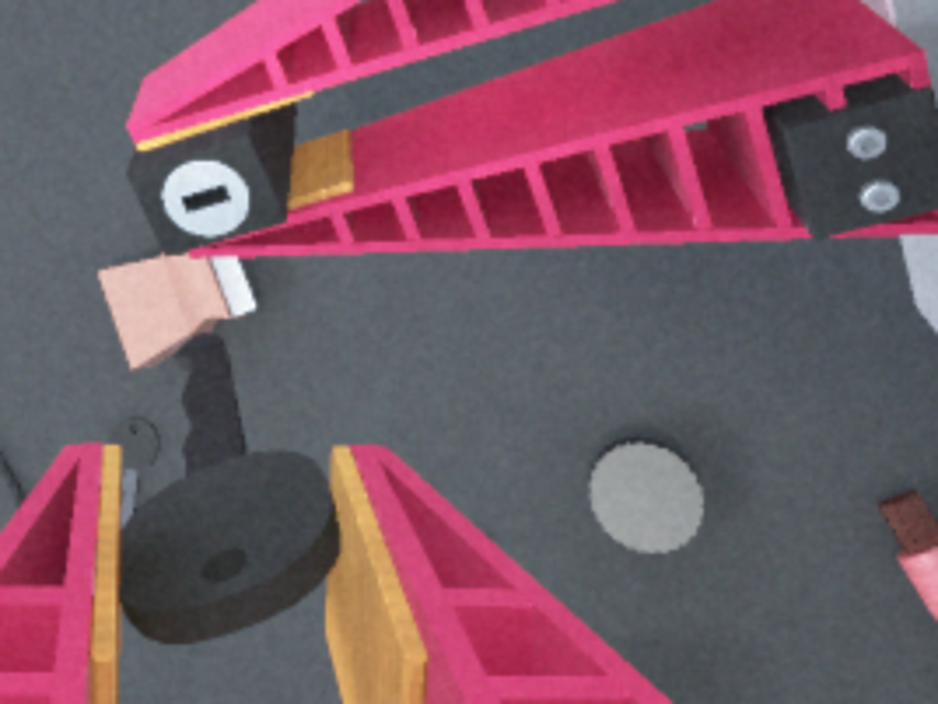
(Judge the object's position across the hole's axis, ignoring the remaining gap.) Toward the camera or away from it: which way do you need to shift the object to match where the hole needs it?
Toward

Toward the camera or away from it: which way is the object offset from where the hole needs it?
Away

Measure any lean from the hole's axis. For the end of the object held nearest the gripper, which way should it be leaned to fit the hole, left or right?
left

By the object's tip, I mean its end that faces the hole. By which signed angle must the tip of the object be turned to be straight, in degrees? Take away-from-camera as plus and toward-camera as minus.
-16°

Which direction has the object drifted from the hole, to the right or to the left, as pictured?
It has drifted to the right.

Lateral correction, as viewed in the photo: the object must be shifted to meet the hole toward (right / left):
Left

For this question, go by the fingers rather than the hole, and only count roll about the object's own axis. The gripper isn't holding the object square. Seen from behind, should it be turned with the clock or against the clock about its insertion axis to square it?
It should be turned with the clock.

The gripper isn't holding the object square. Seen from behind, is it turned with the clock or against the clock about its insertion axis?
It's turned against the clock.
